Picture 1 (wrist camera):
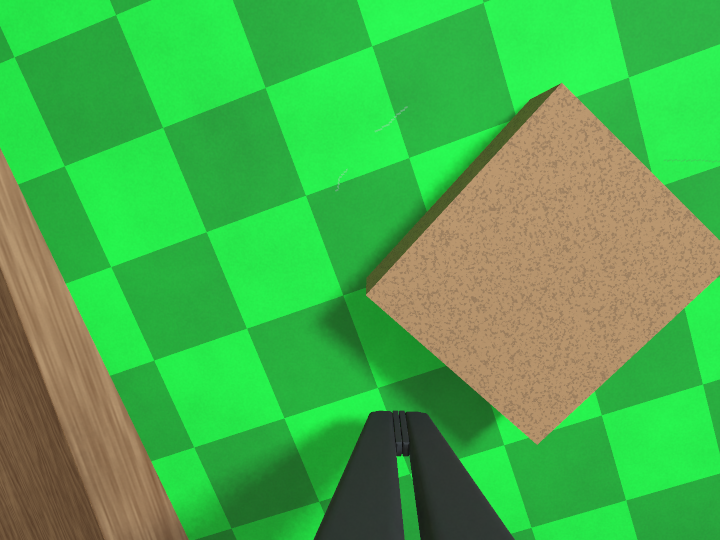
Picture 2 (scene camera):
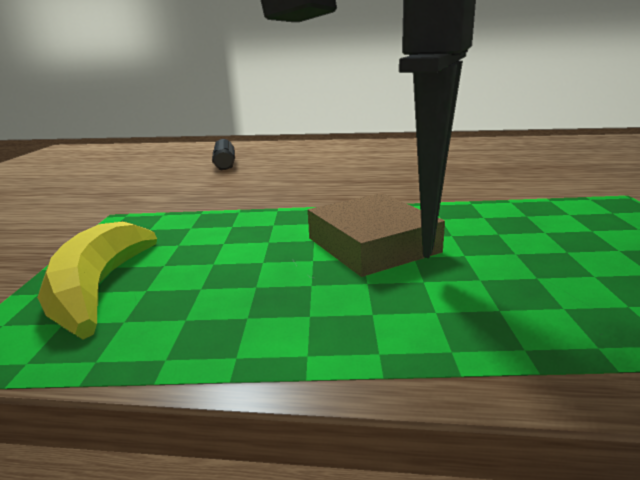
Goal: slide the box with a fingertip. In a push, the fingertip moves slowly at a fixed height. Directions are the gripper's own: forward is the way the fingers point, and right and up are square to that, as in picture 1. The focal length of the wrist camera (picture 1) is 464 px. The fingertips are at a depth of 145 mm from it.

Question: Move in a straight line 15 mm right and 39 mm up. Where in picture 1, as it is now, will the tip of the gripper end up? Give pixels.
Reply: (453, 297)

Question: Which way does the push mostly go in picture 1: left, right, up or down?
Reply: up

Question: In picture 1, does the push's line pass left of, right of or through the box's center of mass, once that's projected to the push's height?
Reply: Left of it

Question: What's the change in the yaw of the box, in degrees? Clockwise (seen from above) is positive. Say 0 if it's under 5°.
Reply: 12

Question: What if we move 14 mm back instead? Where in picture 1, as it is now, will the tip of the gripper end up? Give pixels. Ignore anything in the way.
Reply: (401, 440)

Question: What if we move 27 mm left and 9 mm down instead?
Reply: (312, 440)
